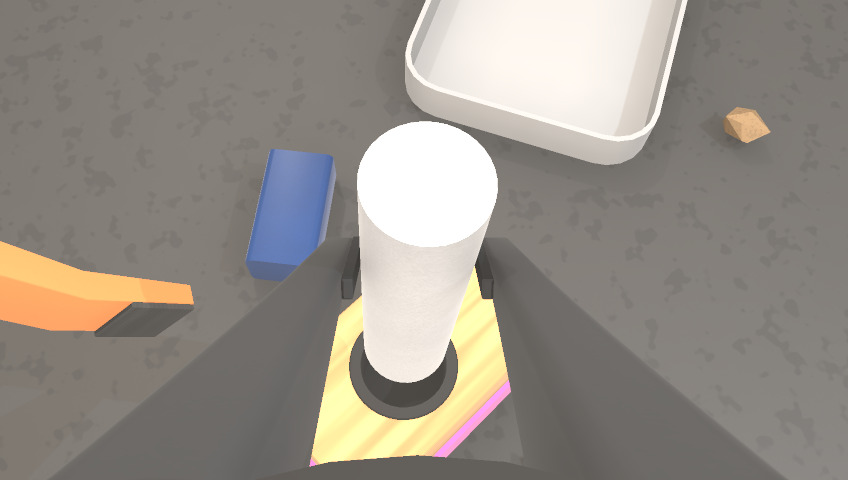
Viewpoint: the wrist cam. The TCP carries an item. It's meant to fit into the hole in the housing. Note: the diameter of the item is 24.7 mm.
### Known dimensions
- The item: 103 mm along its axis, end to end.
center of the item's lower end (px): [405, 341]
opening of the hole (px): [403, 364]
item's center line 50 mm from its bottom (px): [413, 284]
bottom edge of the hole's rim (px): [403, 407]
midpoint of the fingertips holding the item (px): [417, 244]
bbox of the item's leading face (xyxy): [364, 302, 446, 382]
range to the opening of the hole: 27.0 cm
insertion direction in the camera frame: [-0.02, 0.42, 0.91]
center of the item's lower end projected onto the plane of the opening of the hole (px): [404, 375]
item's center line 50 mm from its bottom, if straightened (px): [406, 279]
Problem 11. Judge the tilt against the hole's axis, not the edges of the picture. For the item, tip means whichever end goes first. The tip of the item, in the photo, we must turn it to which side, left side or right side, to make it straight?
right
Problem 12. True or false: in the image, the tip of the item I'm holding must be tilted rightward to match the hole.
True
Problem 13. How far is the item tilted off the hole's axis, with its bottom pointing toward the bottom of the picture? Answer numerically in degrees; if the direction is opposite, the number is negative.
-1
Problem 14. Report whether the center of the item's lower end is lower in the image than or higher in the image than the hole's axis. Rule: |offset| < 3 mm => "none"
lower
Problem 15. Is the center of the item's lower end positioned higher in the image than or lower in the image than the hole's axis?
lower
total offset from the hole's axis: 4 mm
